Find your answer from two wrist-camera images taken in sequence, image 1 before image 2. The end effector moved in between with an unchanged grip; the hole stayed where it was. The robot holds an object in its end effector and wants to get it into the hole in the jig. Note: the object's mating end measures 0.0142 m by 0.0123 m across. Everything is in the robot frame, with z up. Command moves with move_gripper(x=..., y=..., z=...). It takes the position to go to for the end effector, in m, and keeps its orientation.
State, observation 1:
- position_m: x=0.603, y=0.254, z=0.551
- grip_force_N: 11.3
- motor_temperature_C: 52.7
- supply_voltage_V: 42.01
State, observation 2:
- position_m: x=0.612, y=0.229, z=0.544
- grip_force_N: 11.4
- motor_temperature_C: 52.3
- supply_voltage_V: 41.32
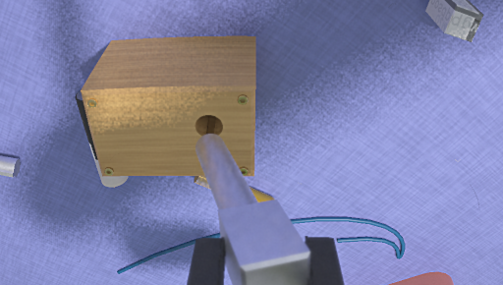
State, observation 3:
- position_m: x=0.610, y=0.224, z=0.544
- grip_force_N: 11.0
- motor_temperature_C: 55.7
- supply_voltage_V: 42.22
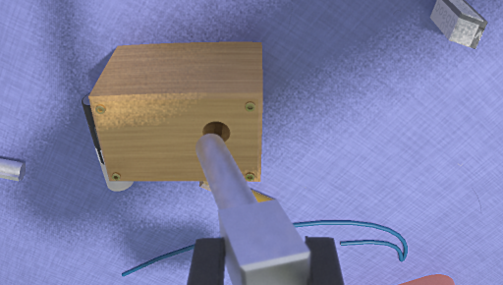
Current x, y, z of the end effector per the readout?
x=0.610, y=0.224, z=0.544
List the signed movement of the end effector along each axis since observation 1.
x=0.007, y=-0.030, z=-0.007
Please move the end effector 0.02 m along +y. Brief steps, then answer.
Now at x=0.610, y=0.224, z=0.544
Move by x=0.000, y=0.020, z=0.000
x: 0.610 + 0.000 = 0.610
y: 0.224 + 0.020 = 0.244
z: 0.544 + 0.000 = 0.544
Answer: move_gripper(x=0.610, y=0.244, z=0.544)
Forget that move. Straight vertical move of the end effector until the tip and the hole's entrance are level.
move_gripper(x=0.610, y=0.224, z=0.524)
